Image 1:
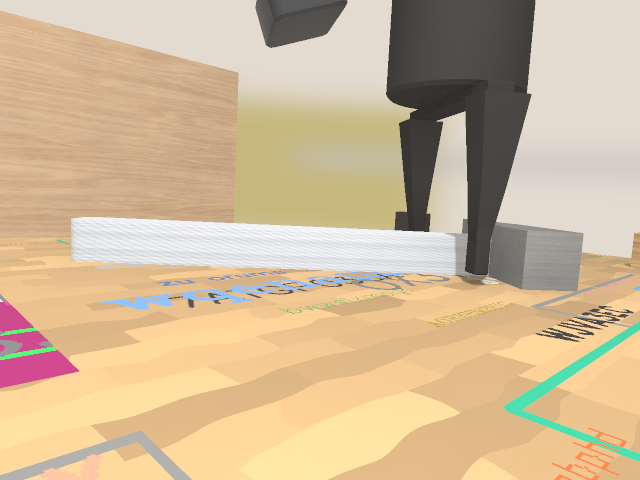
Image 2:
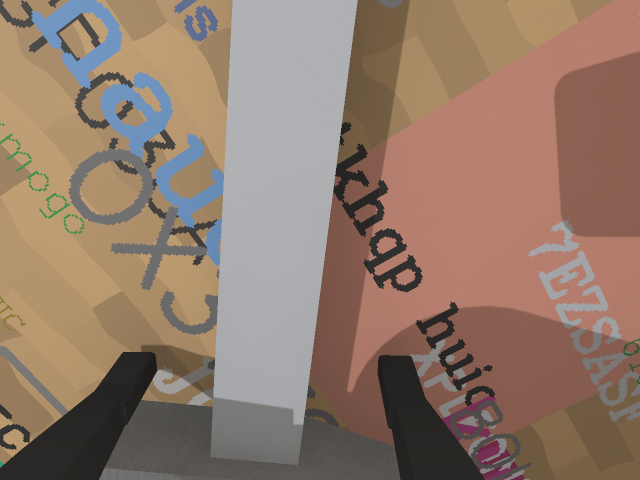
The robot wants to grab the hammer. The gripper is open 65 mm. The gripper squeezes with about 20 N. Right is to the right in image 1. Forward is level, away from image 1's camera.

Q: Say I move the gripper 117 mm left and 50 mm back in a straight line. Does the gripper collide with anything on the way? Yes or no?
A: Yes
